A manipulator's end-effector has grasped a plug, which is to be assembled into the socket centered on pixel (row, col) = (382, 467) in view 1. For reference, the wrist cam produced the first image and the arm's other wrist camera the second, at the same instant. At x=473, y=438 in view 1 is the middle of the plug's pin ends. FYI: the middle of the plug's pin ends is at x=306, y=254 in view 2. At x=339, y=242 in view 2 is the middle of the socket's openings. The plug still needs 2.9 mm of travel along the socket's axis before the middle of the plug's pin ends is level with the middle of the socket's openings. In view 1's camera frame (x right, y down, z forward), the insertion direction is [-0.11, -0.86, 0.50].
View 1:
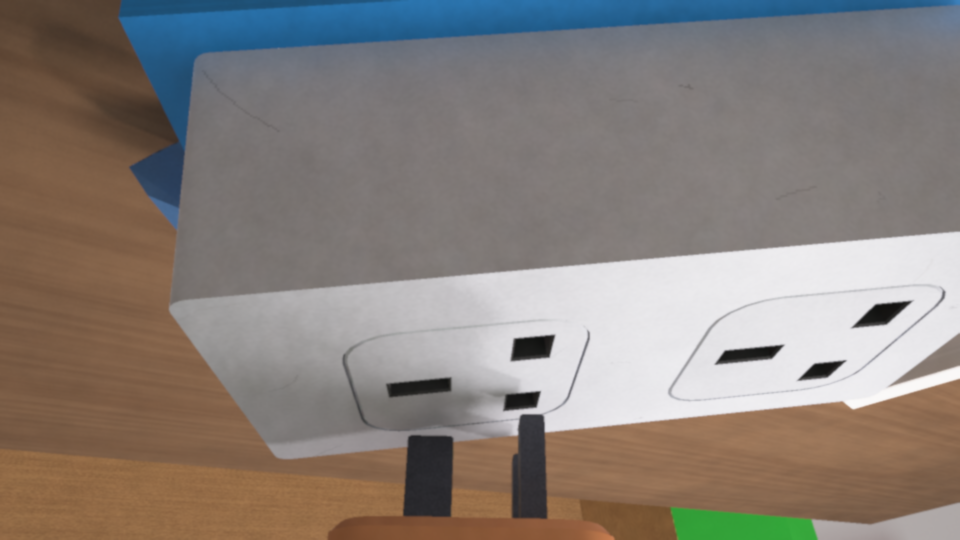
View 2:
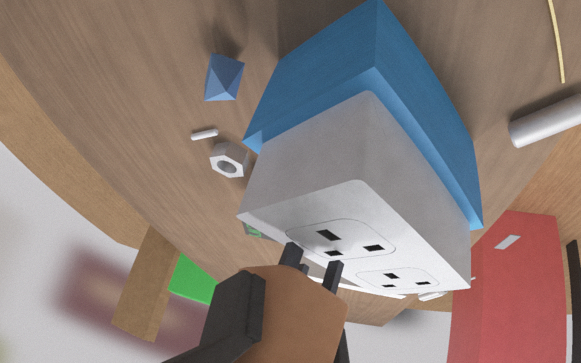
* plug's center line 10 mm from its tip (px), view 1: x=472, y=495
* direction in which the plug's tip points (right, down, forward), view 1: [0.01, -0.86, 0.50]
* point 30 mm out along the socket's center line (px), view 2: x=326, y=312
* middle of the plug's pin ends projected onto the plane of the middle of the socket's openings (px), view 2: x=307, y=248
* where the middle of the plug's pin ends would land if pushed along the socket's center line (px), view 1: x=471, y=423

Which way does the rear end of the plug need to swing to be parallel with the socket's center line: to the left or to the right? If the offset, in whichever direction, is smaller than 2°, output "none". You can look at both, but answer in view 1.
right

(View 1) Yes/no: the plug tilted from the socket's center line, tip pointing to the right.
yes

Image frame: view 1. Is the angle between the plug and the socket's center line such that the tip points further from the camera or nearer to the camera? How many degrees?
1° further

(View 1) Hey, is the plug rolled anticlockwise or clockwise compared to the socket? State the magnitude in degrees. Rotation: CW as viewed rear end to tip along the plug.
1° anticlockwise

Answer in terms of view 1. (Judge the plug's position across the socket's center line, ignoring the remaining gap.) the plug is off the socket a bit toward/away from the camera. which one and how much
away, 19.8 mm

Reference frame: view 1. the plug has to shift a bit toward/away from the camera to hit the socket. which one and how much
toward, 19.8 mm

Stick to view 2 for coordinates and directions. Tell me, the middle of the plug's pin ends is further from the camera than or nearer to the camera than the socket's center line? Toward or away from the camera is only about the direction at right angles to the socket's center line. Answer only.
further

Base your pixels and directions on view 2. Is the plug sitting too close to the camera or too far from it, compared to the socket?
Too far
